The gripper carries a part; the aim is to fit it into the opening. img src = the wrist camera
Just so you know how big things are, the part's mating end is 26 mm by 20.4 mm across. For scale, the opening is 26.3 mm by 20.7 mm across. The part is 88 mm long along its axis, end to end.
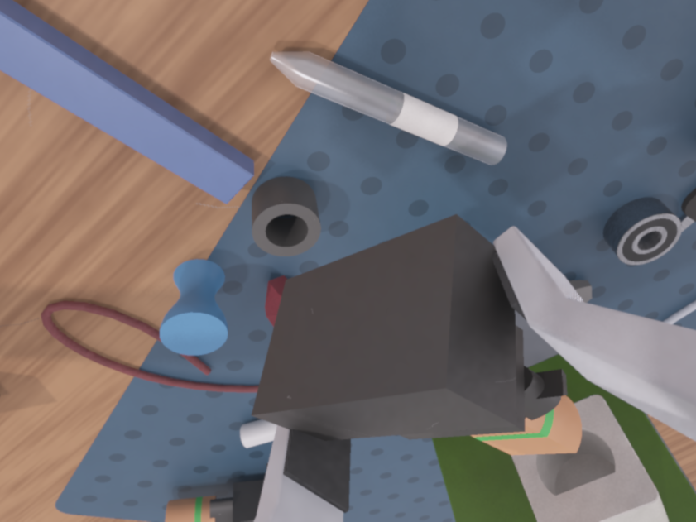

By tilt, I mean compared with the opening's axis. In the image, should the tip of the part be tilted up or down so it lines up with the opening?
down
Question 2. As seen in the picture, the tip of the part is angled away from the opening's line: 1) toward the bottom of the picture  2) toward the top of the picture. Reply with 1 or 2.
2
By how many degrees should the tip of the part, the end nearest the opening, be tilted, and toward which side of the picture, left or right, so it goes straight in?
16° to the left
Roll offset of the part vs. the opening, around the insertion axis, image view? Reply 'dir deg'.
cw 25
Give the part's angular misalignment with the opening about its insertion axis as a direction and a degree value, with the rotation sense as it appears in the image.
clockwise 25 deg
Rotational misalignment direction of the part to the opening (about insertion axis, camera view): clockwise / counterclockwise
clockwise
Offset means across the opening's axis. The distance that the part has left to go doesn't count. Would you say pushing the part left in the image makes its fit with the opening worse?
Yes
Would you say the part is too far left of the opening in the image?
Yes
